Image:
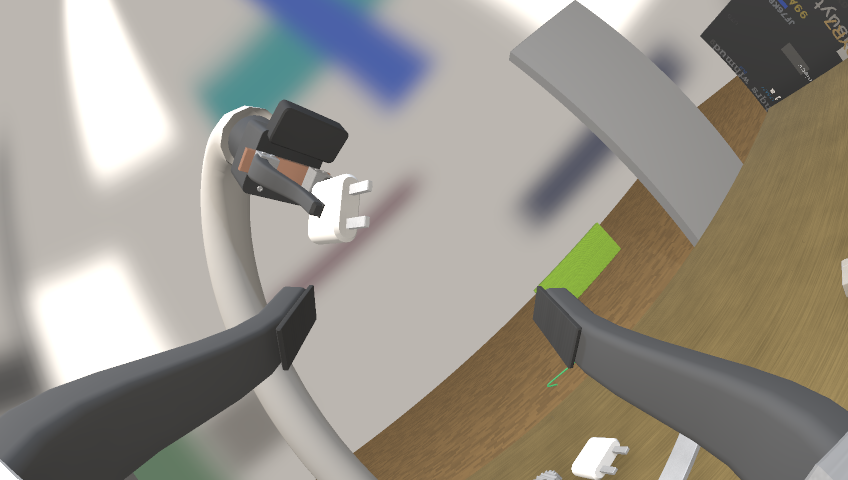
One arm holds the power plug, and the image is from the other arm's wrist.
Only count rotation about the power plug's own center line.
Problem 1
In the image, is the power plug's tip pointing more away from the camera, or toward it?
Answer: Toward
